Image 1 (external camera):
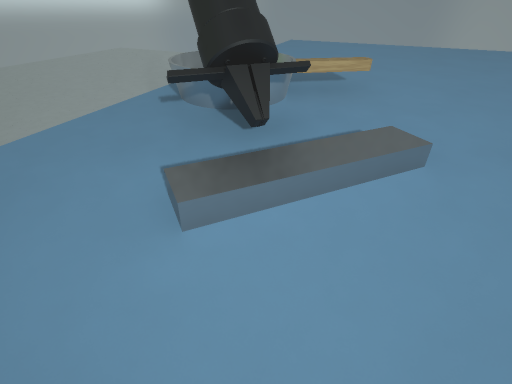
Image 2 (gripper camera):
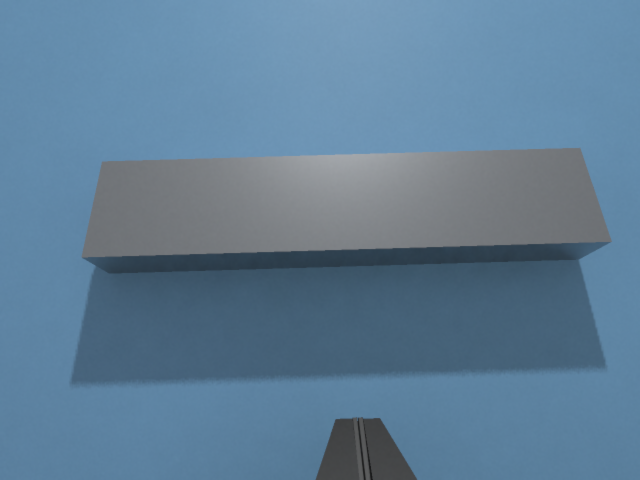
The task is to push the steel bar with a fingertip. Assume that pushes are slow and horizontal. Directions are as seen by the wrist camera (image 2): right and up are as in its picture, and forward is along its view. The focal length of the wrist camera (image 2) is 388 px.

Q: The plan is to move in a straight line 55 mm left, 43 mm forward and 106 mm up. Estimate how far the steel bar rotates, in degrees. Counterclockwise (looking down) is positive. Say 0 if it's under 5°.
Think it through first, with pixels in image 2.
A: The push goes from (357, 432) to (212, 122).
In image 2, it goes mostly up.
The center of mass is at (343, 211). Projected to the push's height, it's at (343, 204).
The push's line passes left of the center of mass.
Pushing up, left of the center of mass, turns it clockwise.
Answer: -33
